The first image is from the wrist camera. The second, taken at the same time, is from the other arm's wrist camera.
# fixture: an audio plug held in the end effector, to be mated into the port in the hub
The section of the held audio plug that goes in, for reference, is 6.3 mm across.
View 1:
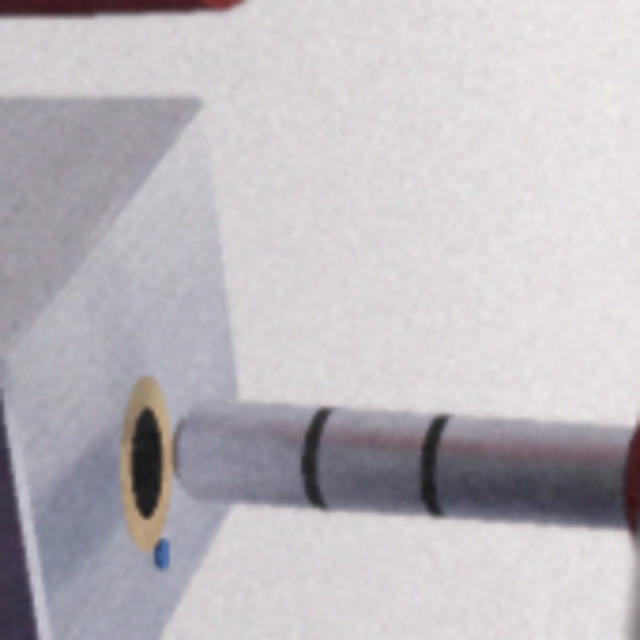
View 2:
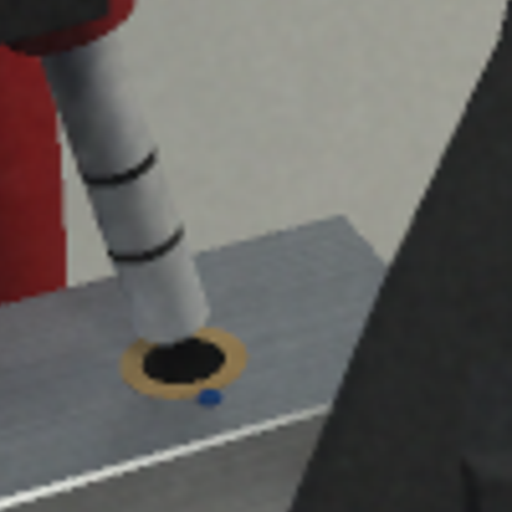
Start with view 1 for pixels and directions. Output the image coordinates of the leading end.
(188, 449)

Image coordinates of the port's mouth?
(146, 463)

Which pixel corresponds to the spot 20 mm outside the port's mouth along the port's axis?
(469, 465)

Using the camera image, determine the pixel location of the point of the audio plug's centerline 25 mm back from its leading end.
(574, 474)

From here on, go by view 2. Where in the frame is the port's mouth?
(183, 361)

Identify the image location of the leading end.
(175, 328)

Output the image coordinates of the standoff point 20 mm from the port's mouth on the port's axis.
(161, 150)

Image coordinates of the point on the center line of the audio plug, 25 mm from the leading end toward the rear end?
(87, 73)

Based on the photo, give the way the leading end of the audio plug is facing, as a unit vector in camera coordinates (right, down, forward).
[0.17, 0.79, 0.60]

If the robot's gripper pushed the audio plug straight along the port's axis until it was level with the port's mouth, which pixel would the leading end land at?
(178, 355)

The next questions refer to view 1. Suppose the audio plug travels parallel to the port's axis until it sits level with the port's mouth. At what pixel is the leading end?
(144, 449)

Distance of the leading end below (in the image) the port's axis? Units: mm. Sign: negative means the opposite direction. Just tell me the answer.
-1

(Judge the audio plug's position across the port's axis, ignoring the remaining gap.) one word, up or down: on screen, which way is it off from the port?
up

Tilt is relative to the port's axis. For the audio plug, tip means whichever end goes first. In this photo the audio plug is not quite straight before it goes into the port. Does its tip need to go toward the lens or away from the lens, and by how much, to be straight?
Toward the lens, 11°

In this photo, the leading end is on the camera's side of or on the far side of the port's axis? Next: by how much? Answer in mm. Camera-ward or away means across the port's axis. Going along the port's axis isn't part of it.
0 mm

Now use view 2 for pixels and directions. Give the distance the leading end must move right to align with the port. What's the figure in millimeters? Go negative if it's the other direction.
0
